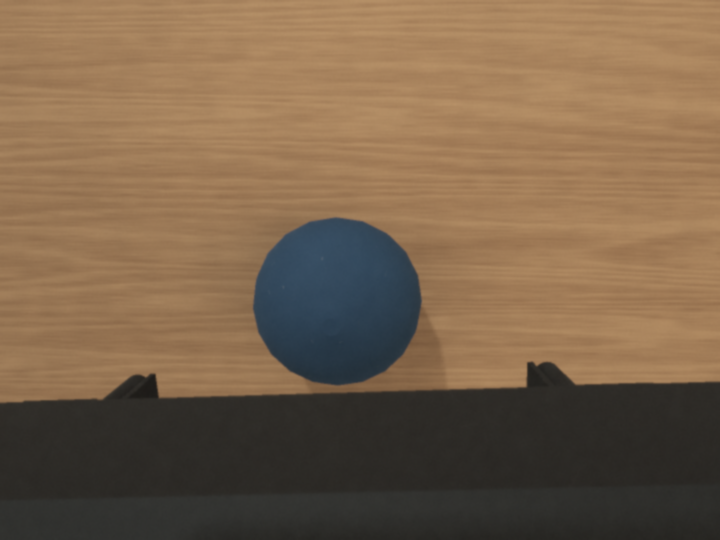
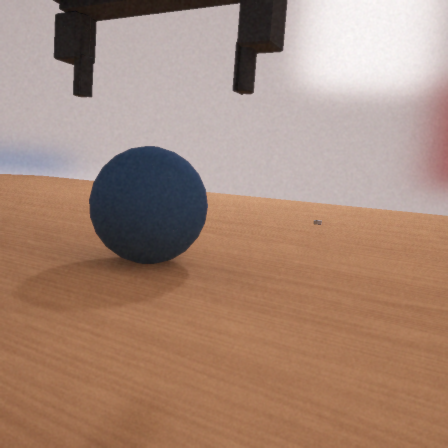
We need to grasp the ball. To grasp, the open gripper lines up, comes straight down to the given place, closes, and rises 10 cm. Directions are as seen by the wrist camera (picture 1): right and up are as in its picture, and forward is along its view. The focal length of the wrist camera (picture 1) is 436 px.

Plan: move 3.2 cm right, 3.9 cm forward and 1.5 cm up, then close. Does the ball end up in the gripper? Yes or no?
No

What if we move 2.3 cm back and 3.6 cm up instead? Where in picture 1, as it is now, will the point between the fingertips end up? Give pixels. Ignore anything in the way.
(335, 247)

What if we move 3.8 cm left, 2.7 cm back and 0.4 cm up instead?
(153, 399)

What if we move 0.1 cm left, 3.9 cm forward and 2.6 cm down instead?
(341, 427)
